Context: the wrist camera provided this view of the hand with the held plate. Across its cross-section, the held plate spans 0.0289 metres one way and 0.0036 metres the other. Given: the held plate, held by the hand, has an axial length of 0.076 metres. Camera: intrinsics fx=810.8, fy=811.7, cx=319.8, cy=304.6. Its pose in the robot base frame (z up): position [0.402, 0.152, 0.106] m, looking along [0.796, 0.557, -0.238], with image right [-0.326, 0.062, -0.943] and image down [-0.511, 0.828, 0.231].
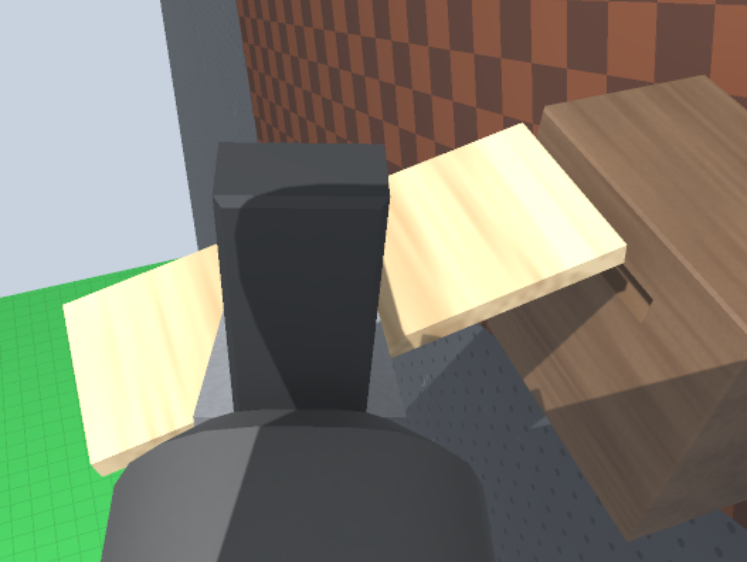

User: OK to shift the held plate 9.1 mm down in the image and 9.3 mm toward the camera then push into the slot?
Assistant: No. That move goes the wrong way. Swing the held plate's back end 9 degrees up in the image and 10 degrees toward the camera, pivoting on its tip. Shift the held plate 9.1 mm down in the image and 9.3 mm away from the camera. Then push it straight in.
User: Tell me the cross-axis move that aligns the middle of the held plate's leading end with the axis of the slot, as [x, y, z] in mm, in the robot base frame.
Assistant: [2.9, 12.7, 0.0]
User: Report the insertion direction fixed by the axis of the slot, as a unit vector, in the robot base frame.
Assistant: [0.00, 0.00, -1.00]
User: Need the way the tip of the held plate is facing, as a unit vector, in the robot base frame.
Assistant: [-0.06, -0.22, -0.97]
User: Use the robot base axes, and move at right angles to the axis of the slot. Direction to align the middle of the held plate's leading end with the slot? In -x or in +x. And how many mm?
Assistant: +x, 2.9 mm
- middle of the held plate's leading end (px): (571, 187)
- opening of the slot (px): (591, 244)
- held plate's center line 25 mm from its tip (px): (414, 250)
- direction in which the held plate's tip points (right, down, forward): [0.93, -0.37, 0.06]
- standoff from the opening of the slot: 7.1 mm
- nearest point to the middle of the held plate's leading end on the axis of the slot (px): (551, 253)
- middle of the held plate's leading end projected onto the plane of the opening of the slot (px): (613, 178)
